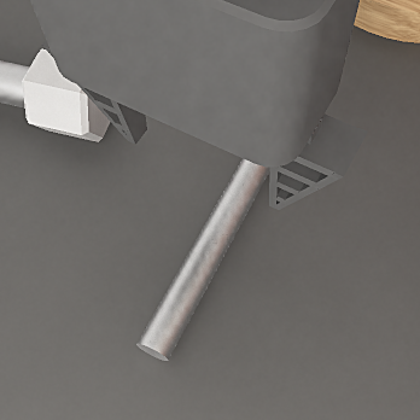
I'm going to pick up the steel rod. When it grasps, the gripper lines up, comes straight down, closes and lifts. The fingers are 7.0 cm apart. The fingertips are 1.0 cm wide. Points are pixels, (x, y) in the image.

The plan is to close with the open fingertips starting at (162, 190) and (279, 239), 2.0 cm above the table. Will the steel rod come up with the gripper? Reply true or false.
false
